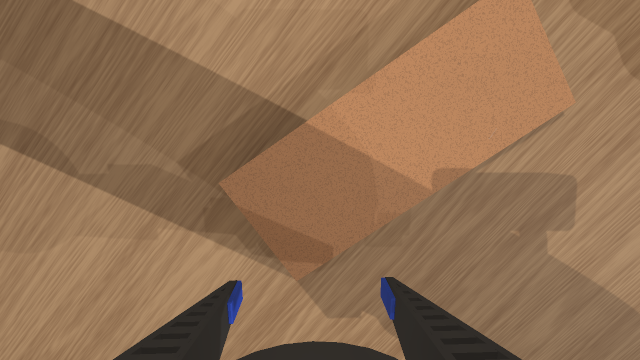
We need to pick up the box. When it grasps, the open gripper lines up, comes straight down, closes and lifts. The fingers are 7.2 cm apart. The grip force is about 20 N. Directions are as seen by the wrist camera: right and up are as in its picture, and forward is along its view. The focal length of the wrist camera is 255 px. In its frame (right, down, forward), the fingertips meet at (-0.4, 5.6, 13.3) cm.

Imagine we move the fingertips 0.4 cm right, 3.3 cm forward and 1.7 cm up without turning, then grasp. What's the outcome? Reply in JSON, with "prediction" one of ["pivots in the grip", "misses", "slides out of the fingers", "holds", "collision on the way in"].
{"prediction": "slides out of the fingers"}
